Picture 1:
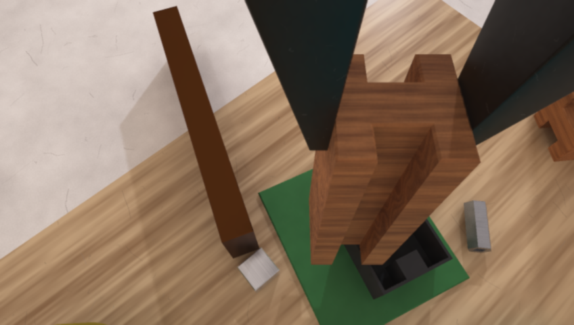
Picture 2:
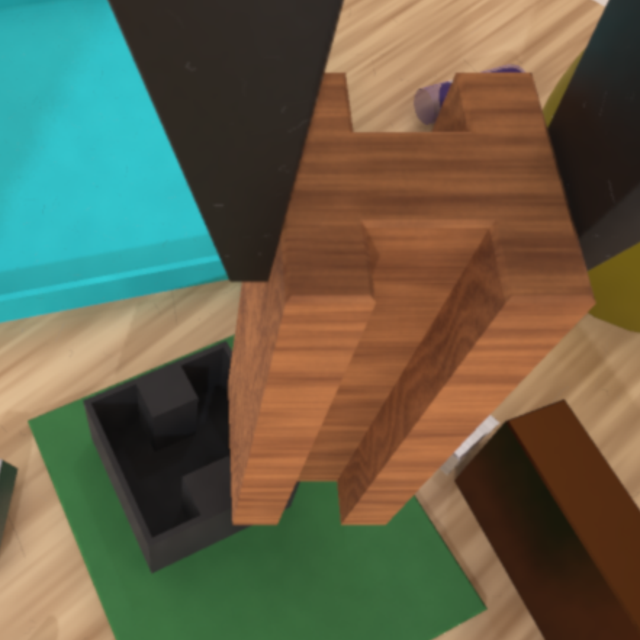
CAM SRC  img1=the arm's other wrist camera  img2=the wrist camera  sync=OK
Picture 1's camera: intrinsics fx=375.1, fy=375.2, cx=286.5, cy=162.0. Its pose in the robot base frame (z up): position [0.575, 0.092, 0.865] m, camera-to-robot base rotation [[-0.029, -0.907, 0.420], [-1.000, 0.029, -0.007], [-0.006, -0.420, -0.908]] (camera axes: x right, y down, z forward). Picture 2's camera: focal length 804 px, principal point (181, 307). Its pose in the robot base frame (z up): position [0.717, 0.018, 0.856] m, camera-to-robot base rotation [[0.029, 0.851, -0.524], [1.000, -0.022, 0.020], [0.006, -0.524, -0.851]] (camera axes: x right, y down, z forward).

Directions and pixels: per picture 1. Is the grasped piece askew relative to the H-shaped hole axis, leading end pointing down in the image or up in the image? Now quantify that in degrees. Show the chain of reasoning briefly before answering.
Leading end at (343, 230)
50 mm back along its center line: (357, 199)
If it were straight, that would be at (357, 205)
The difference has a component of 5.7 px up in the image
At about 1.93 px/mm, that's 5.7 / 1.93 = 3.0 mm
Its tail end leans asin(3.0 / 50) = 3° that way, so its leading end points down in the image
=> Down, 3°

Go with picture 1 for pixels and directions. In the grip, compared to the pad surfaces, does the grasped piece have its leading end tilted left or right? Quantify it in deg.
0°

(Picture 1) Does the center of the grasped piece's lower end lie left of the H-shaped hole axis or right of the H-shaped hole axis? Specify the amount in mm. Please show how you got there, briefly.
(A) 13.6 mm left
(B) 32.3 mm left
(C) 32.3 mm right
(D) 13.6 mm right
Leading end at (343, 230), H-shaped hole at (397, 239)
Gap along the axis ≈ 1.4 mm
Pushed straight in, it lands at (343, 231)
Its miss has a component of 52.7 px left
Scale that way ≈ 1.63 px/mm
Offset = 52.7 / 1.63 = 32.3 mm
=> B

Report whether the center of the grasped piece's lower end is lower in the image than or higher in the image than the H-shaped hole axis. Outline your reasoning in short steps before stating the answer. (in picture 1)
Leading end at (343, 230), H-shaped hole at (397, 239)
Gap along the axis ≈ 1.4 mm
Pushed straight in, it lands at (343, 231)
Its miss has a component of 8.5 px up in the image
Scale that way ≈ 1.62 px/mm
Offset = 8.5 / 1.62 = 5.2 mm
=> Higher

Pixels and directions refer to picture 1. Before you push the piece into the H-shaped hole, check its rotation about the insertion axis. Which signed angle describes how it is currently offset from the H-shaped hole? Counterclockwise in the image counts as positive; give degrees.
-25°

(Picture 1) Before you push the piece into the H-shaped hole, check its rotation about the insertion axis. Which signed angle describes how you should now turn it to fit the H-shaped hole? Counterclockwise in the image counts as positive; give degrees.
+25°
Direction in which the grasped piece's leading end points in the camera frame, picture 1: [0.00, 0.47, 0.88]
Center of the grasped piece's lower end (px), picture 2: (303, 451)
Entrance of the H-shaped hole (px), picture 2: (190, 436)
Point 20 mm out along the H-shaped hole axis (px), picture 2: (191, 407)
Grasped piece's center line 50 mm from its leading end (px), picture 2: (331, 384)
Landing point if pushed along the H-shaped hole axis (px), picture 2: (302, 453)

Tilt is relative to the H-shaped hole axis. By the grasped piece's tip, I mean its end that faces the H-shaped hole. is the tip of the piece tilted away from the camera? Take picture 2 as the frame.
yes
